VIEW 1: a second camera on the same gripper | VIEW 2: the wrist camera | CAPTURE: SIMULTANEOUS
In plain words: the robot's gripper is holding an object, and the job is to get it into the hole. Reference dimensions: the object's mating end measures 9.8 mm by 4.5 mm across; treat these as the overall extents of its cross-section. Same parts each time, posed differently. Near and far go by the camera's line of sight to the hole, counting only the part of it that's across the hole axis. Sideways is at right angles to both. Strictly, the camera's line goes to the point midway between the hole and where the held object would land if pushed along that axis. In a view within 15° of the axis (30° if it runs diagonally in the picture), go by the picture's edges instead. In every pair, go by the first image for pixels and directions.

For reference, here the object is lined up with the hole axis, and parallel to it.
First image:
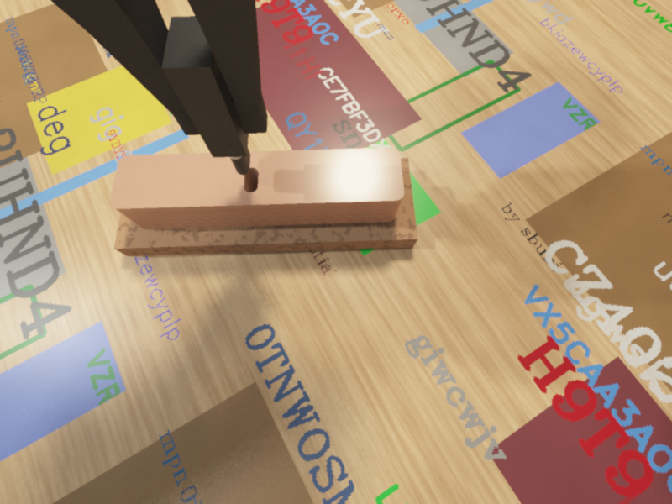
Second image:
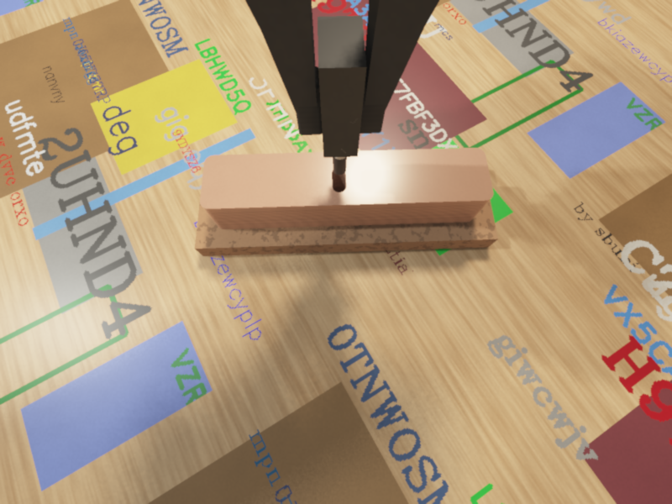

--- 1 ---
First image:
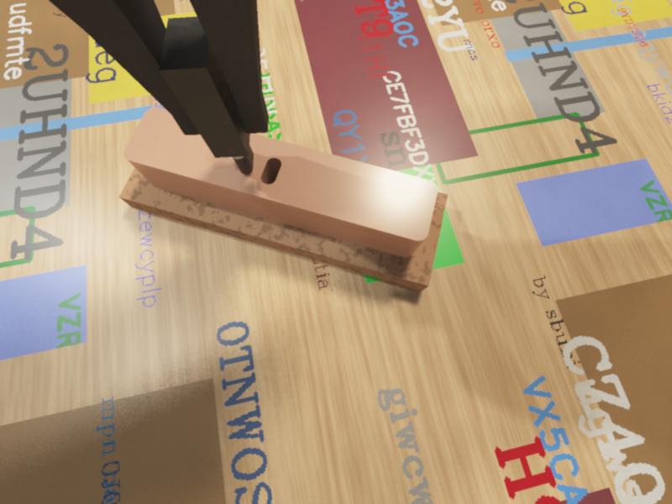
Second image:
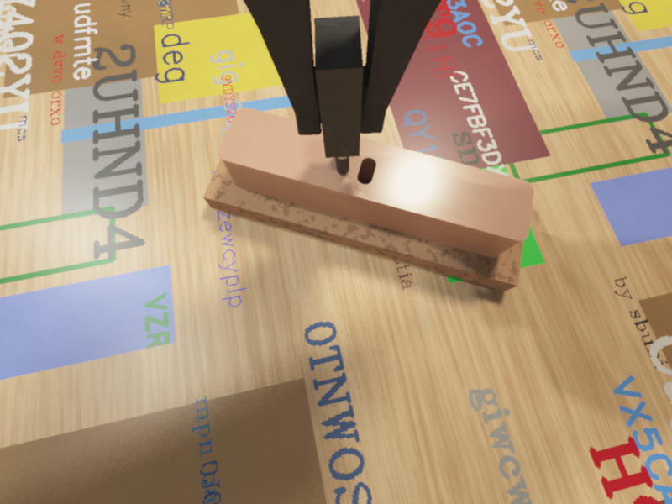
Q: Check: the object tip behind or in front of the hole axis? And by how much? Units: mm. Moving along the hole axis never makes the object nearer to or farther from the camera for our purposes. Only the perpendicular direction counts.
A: 6 mm behind
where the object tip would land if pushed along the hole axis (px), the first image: (247, 163)
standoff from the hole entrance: 0 mm

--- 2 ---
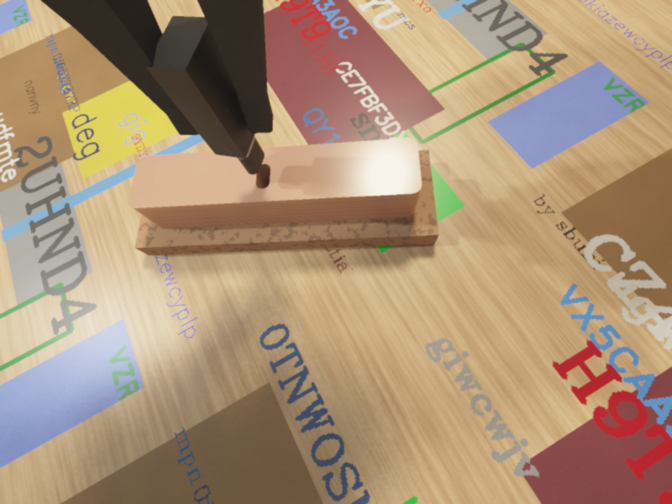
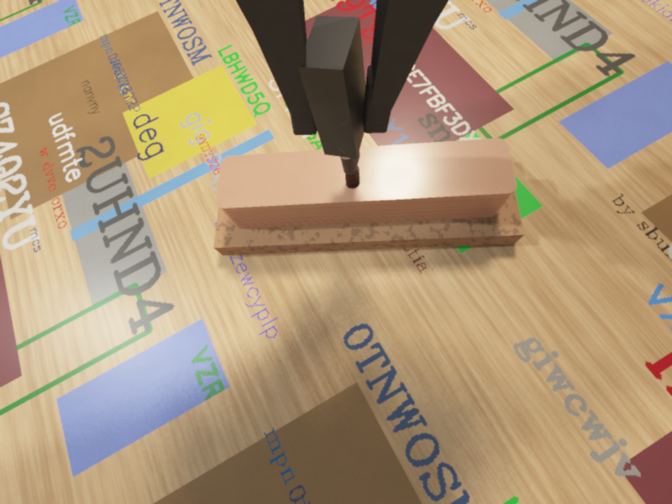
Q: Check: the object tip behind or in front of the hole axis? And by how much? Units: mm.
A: 0 mm
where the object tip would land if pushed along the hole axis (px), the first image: (263, 176)
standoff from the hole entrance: 9 mm

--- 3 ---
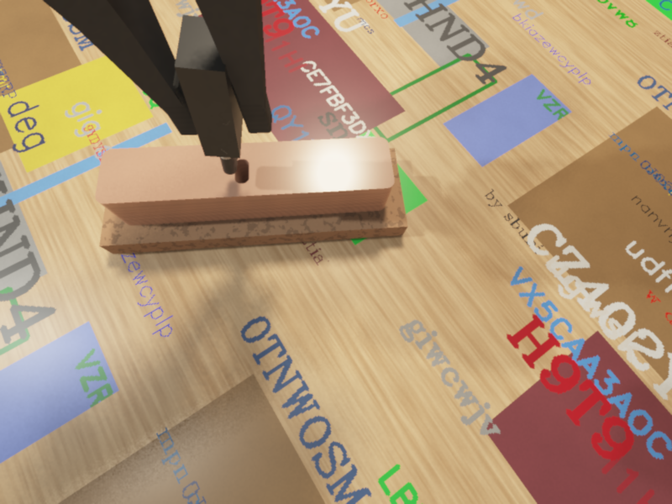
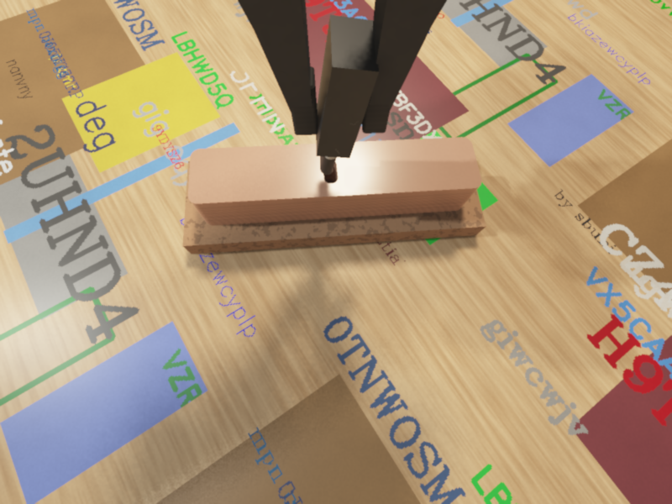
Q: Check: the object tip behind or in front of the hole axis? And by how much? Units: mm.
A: 2 mm in front
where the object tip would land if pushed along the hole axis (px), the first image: (236, 177)
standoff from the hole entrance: 9 mm

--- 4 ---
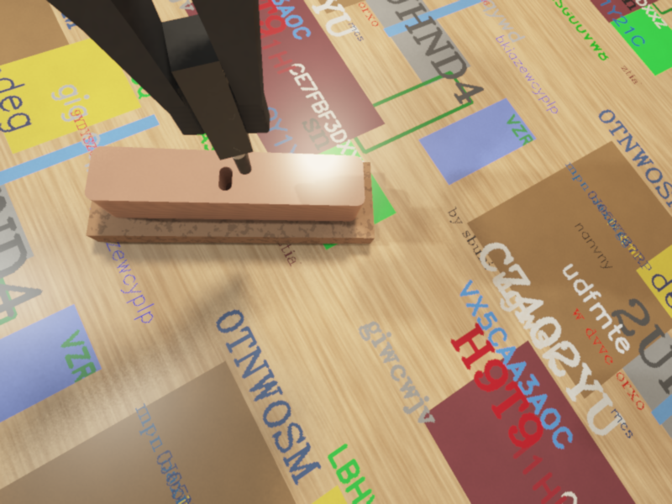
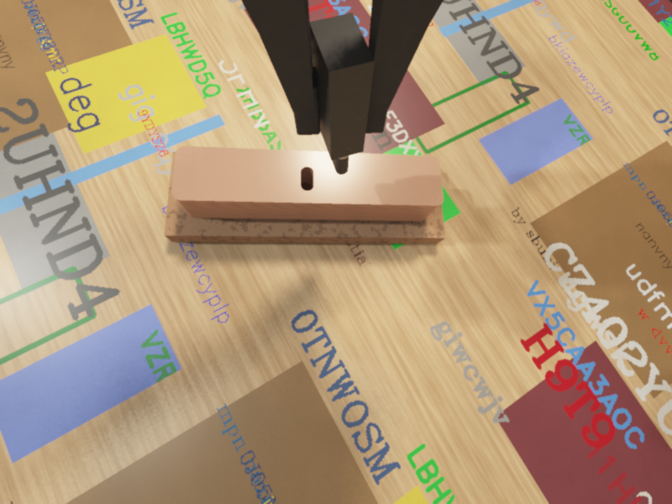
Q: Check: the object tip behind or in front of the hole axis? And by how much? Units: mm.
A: 7 mm in front
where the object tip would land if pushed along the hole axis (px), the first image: (250, 189)
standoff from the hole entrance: 21 mm

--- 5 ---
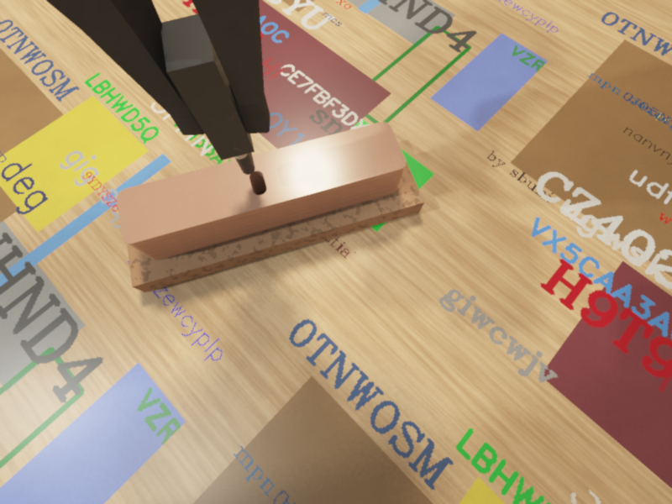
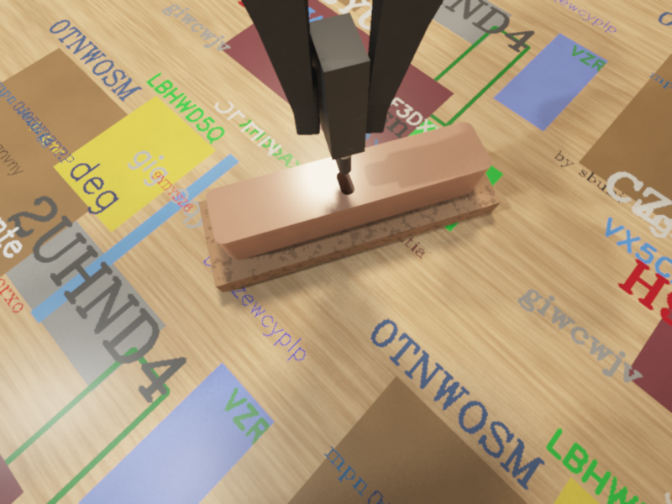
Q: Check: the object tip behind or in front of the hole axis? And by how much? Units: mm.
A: 1 mm behind
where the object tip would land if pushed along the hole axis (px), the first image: (255, 181)
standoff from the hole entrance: 12 mm
